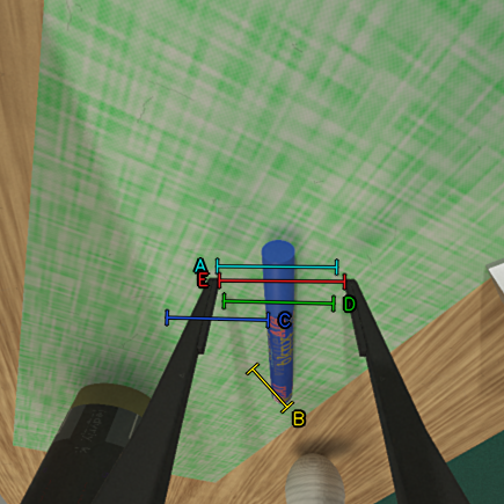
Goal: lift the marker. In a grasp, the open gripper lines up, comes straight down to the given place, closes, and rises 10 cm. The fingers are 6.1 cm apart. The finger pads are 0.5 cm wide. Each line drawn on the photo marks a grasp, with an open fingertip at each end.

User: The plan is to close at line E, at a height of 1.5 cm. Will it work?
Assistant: No
